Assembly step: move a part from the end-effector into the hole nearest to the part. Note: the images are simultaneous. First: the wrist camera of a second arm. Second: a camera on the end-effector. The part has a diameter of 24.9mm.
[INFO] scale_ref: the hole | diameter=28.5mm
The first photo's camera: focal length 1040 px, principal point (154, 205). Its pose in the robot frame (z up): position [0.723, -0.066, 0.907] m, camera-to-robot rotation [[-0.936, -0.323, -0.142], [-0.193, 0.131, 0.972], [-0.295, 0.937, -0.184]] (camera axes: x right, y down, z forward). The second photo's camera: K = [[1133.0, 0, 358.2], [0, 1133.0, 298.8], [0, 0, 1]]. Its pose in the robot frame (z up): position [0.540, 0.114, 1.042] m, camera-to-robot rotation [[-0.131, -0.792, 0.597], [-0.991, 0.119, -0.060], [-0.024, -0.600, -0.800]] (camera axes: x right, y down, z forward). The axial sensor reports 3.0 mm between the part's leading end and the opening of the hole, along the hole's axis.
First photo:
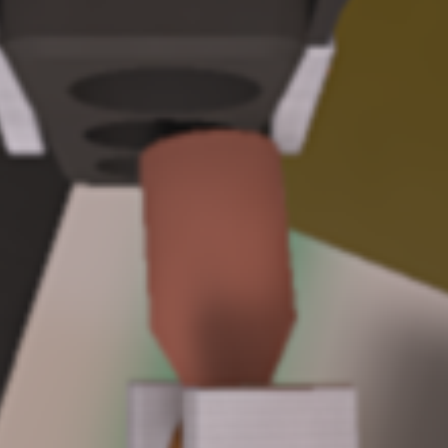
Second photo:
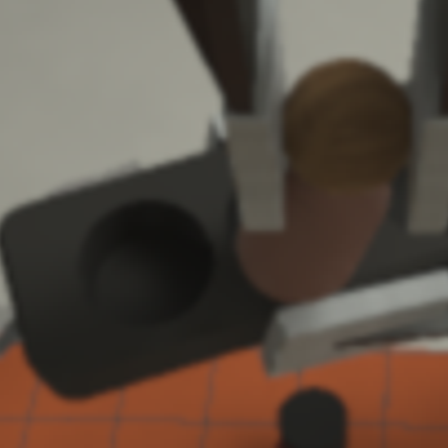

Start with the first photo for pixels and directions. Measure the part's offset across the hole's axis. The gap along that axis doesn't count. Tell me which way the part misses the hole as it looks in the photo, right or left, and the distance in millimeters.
Right, 8.2 millimeters
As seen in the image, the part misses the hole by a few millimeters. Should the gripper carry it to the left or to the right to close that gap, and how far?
To the left, 8.2 mm
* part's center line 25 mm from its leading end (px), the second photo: (317, 199)
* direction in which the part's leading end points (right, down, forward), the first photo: [-0.06, -0.95, 0.30]
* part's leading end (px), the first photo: (209, 154)
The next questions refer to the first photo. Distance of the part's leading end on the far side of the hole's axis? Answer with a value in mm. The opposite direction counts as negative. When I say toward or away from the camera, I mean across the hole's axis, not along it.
1.6
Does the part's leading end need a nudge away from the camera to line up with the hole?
no
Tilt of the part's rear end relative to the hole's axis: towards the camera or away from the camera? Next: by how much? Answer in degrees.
10 deg towards
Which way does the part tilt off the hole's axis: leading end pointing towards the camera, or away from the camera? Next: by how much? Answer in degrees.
10 deg away
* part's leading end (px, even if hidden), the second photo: (297, 248)
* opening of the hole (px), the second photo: (292, 217)
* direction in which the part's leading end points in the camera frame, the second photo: [-0.20, 0.33, 0.92]
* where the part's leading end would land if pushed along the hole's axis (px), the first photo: (209, 137)
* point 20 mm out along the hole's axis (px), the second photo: (288, 176)
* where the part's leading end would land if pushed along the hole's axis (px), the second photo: (298, 253)
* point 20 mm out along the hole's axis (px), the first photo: (163, 248)
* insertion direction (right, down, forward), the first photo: [0.00, -0.99, 0.13]
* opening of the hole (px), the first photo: (163, 136)
